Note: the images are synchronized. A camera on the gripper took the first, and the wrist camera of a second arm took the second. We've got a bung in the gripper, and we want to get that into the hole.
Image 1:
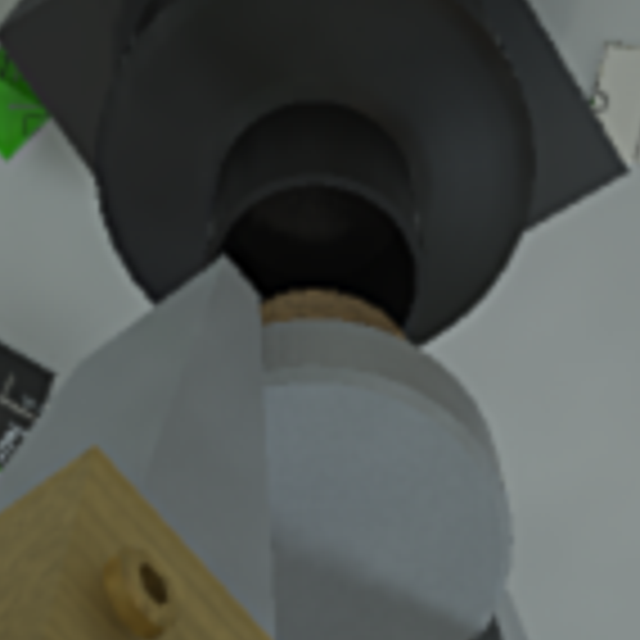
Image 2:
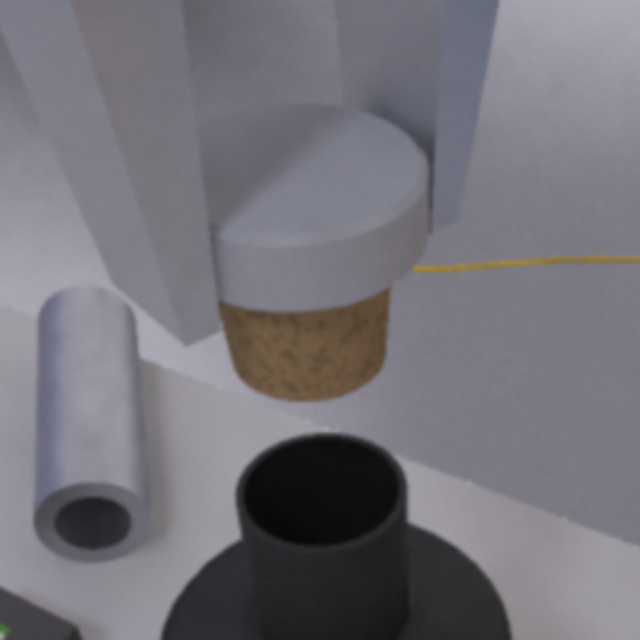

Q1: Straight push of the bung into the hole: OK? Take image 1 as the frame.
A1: Yes. It's lined up and straight, so guide it straight in.
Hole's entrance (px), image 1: (315, 281)
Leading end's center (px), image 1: (314, 387)
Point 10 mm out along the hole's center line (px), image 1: (315, 317)
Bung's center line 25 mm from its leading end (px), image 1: (315, 525)
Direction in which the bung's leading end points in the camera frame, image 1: [0.03, -0.28, 0.96]
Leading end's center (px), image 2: (309, 353)
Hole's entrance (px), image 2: (321, 489)
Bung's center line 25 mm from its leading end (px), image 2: (294, 192)
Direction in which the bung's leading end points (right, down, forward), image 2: [-0.01, 0.68, 0.73]
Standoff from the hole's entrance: 27 mm
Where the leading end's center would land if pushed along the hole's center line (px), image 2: (322, 489)
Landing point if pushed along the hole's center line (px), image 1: (314, 280)
